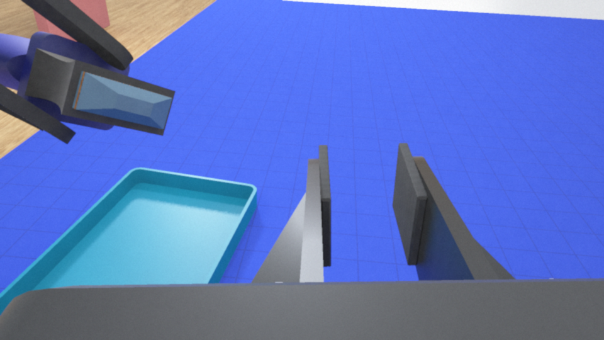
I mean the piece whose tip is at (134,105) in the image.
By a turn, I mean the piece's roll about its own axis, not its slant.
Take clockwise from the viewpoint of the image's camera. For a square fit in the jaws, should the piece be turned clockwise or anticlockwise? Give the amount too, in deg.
23.2° clockwise
